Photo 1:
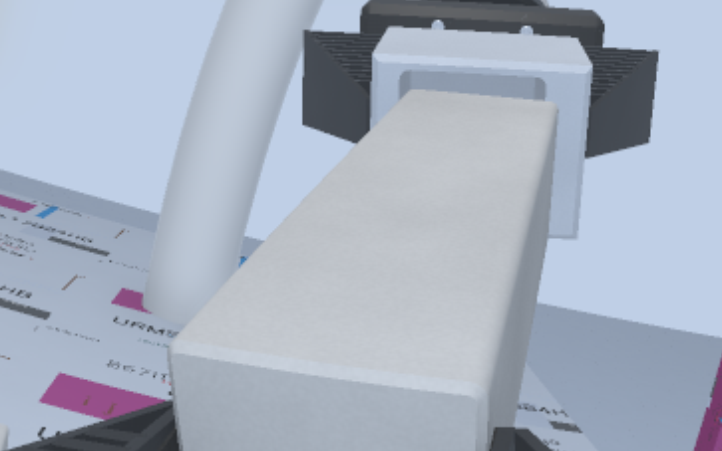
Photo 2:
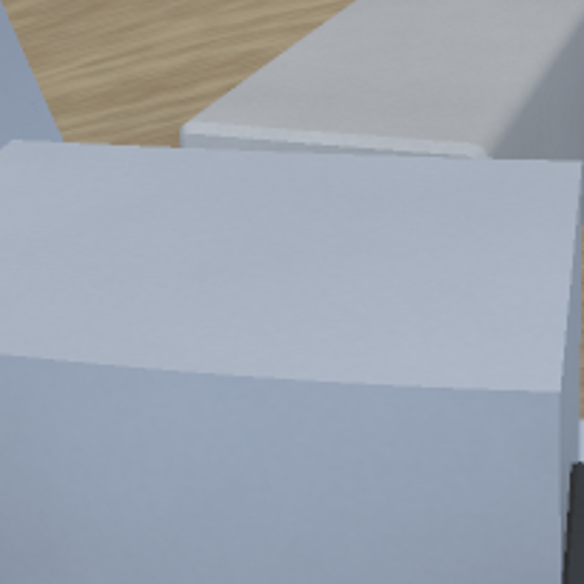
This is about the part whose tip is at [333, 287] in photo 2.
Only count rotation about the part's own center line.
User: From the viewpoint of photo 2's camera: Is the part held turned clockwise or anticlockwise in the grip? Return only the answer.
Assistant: anticlockwise
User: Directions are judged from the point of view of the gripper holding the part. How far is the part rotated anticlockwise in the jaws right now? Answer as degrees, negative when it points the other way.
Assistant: -4
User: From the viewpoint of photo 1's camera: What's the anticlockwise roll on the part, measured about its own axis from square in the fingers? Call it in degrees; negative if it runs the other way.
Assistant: -4
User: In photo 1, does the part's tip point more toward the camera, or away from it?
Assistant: away
